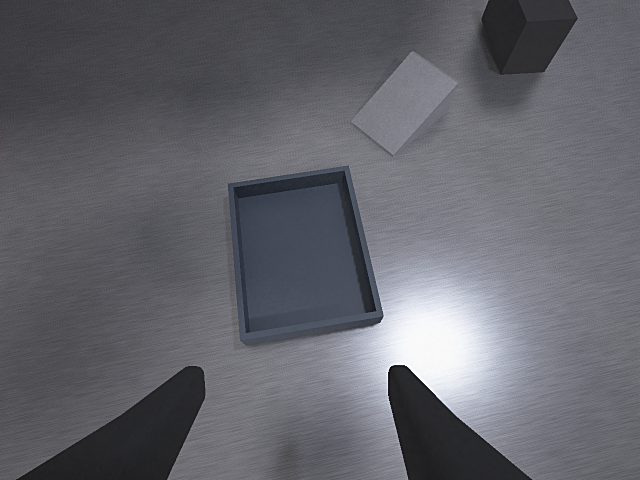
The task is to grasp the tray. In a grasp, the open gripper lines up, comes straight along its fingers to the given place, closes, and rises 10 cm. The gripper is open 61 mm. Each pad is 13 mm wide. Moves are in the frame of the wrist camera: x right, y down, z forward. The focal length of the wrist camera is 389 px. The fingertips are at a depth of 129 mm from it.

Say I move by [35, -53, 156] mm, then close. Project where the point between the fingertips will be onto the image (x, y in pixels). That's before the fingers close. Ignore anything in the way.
[357, 231]

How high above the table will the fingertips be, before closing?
10 mm

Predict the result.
It's held firmly, and lifts cleanly.
